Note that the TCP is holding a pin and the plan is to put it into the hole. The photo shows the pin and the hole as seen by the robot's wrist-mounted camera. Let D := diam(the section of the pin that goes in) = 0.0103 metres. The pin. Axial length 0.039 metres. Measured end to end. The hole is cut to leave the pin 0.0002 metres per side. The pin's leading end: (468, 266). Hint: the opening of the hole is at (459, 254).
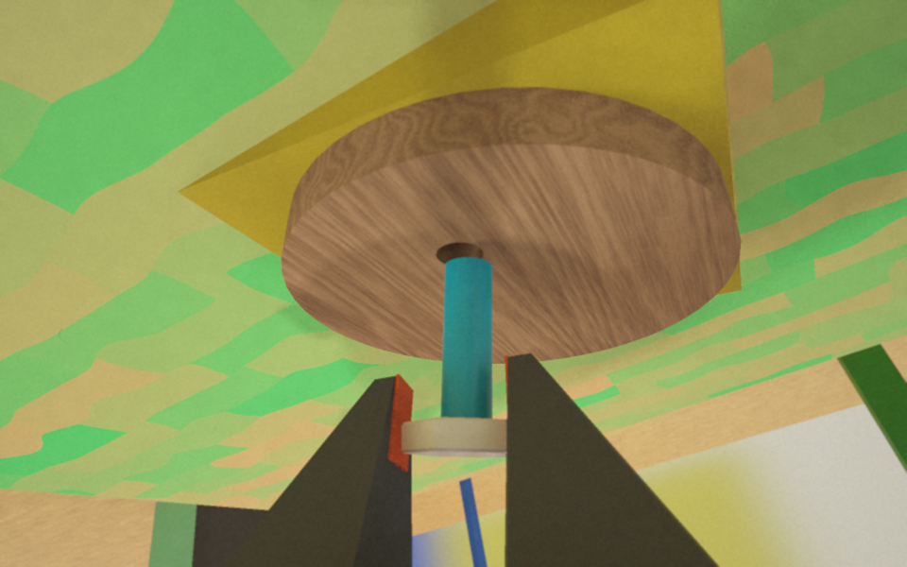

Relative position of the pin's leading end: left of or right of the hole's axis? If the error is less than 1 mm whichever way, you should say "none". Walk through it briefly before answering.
Tip at (468, 266), hole at (459, 254)
Gap along the axis ≈ 4.0 mm
Pushed straight in, it lands at (468, 251)
Its miss has a component of 8.6 px right
Scale that way ≈ 4.49 px/mm
Offset = 8.6 / 4.49 = 1.9 mm
Final answer: Right

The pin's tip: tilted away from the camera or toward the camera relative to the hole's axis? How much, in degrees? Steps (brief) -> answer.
If it were straight, the pin would be seen about 61° from end-on
It's seen about 68° from end-on
Its back end leans 68 - 61 = 7° away from the camera, so its tip points toward the camera
Final answer: 7° toward

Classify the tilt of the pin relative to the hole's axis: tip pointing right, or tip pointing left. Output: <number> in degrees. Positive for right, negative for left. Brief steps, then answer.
Tip at (468, 266)
30 mm back along its center line: (466, 406)
If it were straight, that would be at (470, 402)
The difference has a component of 3.7 px left
At about 5.12 px/mm, that's 3.7 / 5.12 = 0.7 mm
Its back end leans asin(0.7 / 30) = 1° that way, so its tip points right
Final answer: 1

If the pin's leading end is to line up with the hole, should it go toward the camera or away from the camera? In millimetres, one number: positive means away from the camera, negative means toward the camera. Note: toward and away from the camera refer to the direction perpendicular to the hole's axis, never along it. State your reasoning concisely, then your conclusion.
Tip at (468, 266), hole at (459, 254)
Gap along the axis ≈ 4.0 mm
Pushed straight in, it lands at (468, 251)
Its miss has a component of 3.7 px toward the camera
Scale that way ≈ 2.31 px/mm
Offset = 3.7 / 2.31 = 1.6 mm
Final answer: 1.6

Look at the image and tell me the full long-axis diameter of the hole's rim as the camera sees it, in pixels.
47

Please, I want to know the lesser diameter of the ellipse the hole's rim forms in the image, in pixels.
24

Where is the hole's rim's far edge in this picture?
(460, 266)

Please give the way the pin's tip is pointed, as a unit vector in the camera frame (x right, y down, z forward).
[0.02, -0.94, 0.35]

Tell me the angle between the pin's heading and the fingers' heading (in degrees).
19

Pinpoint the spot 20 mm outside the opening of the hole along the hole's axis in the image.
(460, 338)

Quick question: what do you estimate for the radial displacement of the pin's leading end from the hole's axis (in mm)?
2.5
